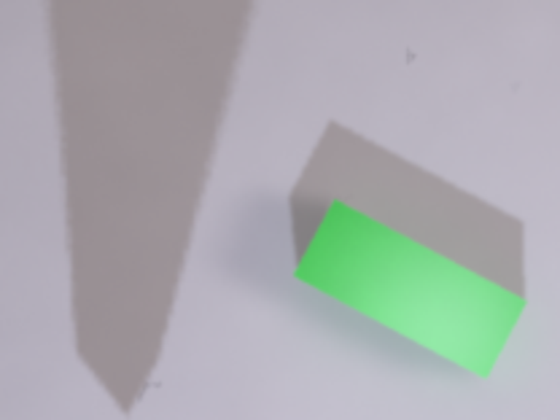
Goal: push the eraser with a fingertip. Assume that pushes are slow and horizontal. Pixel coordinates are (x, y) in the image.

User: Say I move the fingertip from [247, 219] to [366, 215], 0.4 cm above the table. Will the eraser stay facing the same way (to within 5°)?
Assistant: No
